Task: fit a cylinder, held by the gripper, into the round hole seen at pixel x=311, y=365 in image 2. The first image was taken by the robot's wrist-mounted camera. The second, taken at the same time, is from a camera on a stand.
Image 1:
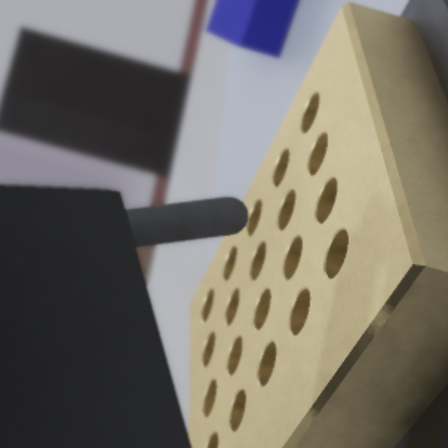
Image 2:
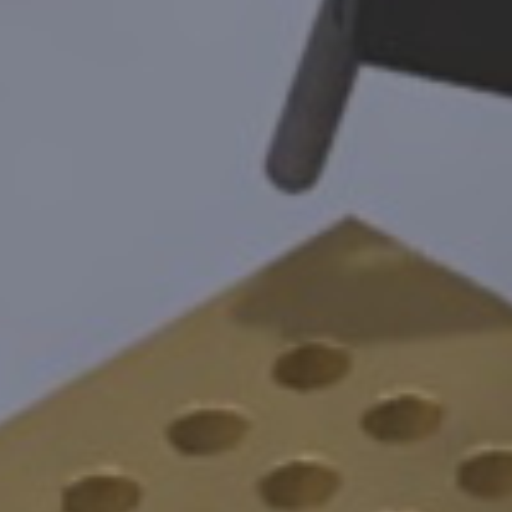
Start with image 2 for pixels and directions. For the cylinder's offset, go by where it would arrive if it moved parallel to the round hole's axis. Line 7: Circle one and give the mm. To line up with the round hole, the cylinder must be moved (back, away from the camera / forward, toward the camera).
Forward, toward the camera, 5.8 mm

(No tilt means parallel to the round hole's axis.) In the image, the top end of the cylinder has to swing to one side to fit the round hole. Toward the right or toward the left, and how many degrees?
Toward the left, 23.5°

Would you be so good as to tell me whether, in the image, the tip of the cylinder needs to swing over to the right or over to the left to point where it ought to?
It needs to swing 23.5° over to the right.

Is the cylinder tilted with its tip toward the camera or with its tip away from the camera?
It's tilted 3.0° with its tip toward the camera.
